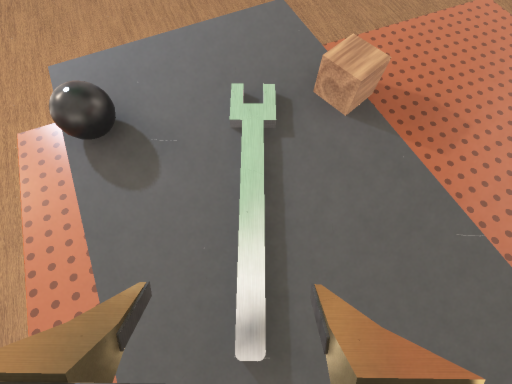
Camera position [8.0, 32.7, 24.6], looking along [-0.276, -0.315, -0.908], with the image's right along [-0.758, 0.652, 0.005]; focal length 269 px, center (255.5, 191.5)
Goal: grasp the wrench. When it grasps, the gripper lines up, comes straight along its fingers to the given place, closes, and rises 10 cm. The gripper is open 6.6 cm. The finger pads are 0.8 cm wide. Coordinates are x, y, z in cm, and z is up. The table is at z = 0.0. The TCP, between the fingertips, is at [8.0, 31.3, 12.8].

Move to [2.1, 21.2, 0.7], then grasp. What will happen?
A finger hits the wrench on the way in.
